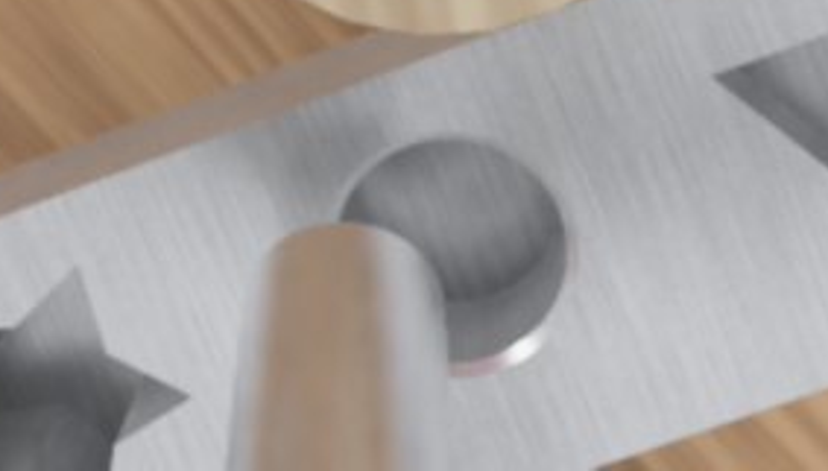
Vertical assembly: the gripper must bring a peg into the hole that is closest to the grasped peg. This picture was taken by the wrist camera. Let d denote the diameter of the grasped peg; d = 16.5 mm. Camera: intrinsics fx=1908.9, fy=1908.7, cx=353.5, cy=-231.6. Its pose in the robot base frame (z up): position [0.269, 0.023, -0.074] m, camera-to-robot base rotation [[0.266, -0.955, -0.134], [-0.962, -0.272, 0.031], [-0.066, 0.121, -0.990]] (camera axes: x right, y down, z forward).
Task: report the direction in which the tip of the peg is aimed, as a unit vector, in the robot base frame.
[0.17, 0.11, -0.98]
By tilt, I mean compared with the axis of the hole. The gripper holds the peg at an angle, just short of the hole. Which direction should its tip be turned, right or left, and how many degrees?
Right, 5 degrees
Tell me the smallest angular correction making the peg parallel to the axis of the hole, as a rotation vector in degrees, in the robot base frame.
[-6, 10, 0]
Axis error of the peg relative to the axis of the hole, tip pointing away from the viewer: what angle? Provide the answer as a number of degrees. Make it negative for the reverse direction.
-11
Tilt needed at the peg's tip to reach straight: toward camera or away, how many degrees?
Away, 11°
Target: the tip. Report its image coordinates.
(342, 310)
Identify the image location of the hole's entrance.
(450, 255)
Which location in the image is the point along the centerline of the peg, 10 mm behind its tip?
(341, 387)
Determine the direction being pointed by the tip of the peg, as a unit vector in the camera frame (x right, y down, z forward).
[0.00, -0.31, 0.95]
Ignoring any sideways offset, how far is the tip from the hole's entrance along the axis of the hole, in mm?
12.5 mm
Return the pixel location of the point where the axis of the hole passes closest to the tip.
(447, 313)
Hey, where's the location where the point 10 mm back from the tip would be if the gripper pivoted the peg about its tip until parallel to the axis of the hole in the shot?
(333, 364)
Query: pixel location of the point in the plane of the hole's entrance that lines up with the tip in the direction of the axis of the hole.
(352, 253)
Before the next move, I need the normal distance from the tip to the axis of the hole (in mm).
8.5 mm
